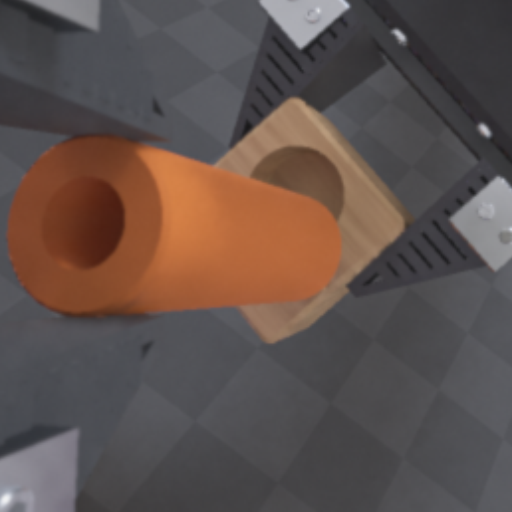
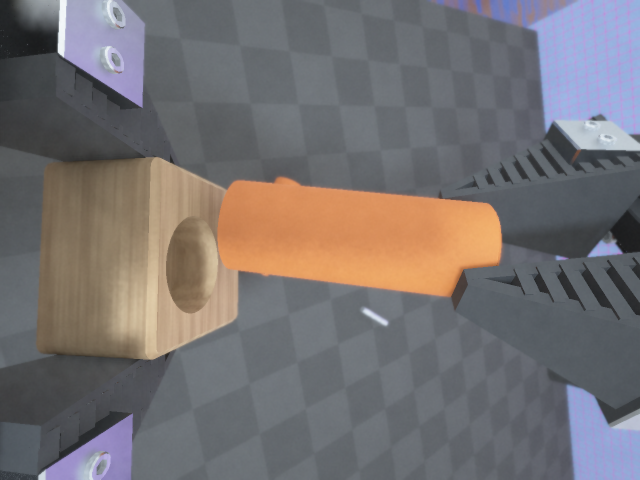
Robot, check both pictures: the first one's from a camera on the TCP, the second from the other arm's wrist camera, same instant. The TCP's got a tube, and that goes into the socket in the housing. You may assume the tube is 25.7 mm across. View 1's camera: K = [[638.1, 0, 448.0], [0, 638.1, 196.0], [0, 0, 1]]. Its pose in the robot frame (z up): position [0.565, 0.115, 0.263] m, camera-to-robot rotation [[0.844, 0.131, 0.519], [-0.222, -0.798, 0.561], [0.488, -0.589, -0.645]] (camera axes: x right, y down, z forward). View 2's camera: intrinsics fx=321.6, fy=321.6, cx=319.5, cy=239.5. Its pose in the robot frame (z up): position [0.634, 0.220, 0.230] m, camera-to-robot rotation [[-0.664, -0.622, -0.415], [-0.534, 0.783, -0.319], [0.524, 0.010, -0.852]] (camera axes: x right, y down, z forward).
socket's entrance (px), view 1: (294, 195)
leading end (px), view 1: (290, 247)
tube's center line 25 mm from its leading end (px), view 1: (238, 241)
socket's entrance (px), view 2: (195, 264)
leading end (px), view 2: (237, 225)
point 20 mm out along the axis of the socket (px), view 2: (267, 264)
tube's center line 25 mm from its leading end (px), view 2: (322, 234)
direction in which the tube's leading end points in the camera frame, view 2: [-0.99, -0.11, 0.11]
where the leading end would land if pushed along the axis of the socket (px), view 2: (209, 225)
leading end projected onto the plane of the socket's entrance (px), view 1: (301, 247)

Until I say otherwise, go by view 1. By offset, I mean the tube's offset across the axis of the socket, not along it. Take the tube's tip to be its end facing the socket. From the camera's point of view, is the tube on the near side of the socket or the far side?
The near side.

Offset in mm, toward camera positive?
3.2 mm

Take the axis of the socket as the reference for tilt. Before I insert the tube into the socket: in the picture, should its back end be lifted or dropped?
Dropped

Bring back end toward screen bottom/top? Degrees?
Toward screen bottom, 3°

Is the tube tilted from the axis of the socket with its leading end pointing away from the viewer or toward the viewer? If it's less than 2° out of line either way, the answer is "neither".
toward

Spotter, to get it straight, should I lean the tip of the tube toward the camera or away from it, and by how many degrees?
Away from the camera, 6°

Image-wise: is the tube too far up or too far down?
Too far down

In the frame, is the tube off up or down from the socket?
down

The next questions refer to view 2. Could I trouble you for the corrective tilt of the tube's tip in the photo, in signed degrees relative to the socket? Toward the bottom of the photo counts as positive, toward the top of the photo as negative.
+7°

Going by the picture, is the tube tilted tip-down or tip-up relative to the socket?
tip-up
